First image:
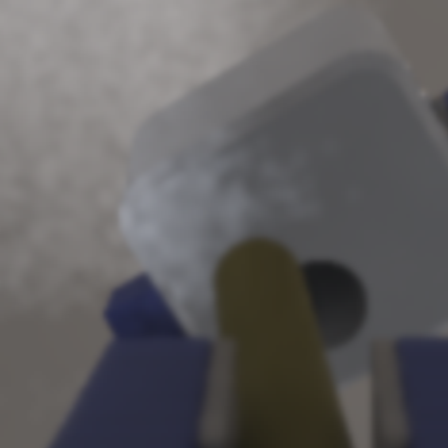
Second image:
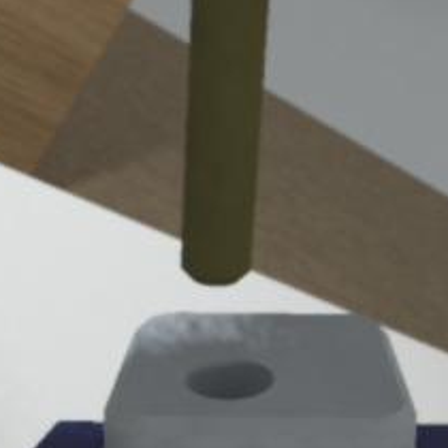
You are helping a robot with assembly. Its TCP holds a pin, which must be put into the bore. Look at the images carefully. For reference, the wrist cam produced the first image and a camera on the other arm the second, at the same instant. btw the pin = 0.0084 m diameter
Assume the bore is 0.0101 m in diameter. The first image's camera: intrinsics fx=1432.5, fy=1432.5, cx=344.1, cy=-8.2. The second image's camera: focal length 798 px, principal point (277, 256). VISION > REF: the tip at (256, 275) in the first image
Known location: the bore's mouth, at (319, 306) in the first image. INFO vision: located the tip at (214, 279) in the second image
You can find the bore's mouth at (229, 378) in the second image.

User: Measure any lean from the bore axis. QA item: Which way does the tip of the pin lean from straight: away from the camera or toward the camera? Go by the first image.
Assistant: The tip leans 3° away from the camera.
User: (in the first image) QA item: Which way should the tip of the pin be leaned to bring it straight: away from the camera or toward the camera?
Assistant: The tip should be leaned 3° toward the camera.
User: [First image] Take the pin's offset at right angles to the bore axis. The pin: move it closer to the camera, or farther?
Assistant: Farther
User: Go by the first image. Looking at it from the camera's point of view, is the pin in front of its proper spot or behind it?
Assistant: front
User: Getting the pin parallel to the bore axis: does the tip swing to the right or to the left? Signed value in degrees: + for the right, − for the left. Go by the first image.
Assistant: 2
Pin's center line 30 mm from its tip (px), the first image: (284, 412)
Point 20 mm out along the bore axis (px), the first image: (336, 398)
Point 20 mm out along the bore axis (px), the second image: (229, 204)
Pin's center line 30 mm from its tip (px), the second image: (229, 18)
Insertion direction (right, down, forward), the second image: [-0.02, 0.95, 0.31]
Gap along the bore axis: 8.3 mm
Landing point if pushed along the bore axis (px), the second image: (215, 343)
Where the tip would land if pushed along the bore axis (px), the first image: (253, 243)
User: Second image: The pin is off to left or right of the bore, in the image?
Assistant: Left
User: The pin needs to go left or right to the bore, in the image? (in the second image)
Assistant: Right
